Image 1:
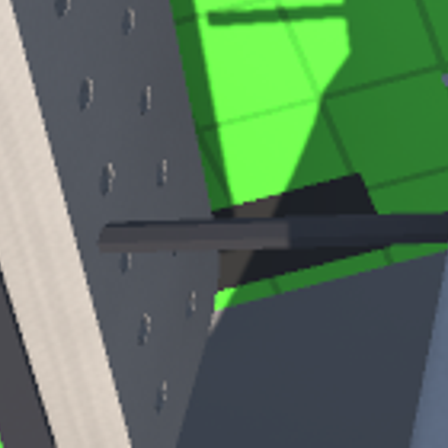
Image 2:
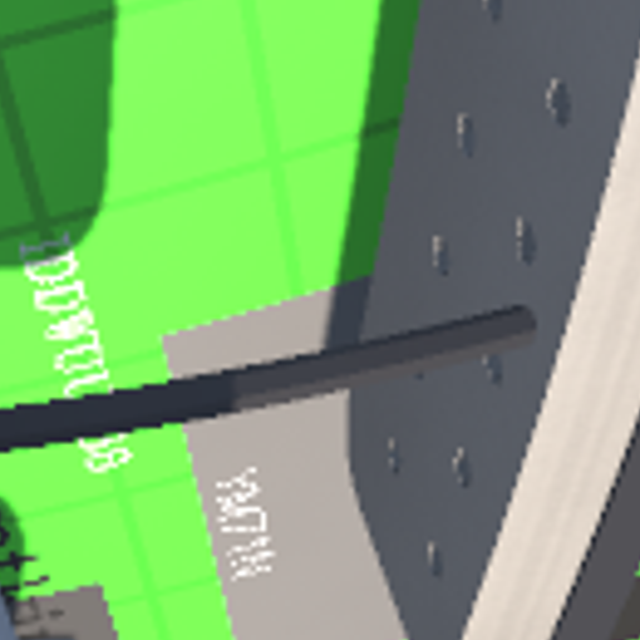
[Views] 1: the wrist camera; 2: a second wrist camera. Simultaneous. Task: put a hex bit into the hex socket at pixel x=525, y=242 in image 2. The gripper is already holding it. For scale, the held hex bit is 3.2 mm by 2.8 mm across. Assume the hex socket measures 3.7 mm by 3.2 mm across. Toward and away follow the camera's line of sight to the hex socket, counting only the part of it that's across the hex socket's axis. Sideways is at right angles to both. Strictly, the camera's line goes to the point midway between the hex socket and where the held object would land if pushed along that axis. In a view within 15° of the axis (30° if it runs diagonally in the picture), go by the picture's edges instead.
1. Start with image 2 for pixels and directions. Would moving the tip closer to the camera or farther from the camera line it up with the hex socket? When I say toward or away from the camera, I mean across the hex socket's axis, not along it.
Farther
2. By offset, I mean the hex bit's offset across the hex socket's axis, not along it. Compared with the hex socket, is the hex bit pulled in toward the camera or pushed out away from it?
Pulled in
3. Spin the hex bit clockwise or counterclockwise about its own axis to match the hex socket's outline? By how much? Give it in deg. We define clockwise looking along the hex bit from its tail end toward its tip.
Hard to tell from this view: somewhere between 4 degrees clockwise and 25 degrees counterclockwise. I'd look again from closer, or from another side.
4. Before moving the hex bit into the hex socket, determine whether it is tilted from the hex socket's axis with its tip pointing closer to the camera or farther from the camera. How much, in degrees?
2 degrees farther
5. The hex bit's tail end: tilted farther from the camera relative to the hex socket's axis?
No
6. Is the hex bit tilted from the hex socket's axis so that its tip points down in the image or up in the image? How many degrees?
3 degrees up
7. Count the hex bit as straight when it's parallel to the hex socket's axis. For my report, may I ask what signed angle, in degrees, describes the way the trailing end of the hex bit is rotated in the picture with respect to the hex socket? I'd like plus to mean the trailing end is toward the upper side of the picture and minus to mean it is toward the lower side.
-3°
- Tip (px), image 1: x=103, y=237
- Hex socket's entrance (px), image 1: x=106, y=179
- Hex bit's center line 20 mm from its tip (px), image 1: x=270, y=232
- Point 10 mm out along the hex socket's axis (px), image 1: x=185, y=172
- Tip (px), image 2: x=528, y=323
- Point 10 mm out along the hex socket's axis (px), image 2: x=402, y=264
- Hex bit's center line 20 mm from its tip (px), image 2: x=264, y=384
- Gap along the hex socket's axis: 3.0 mm
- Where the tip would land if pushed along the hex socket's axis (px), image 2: x=566, y=316
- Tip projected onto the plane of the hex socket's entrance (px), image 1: x=77, y=240
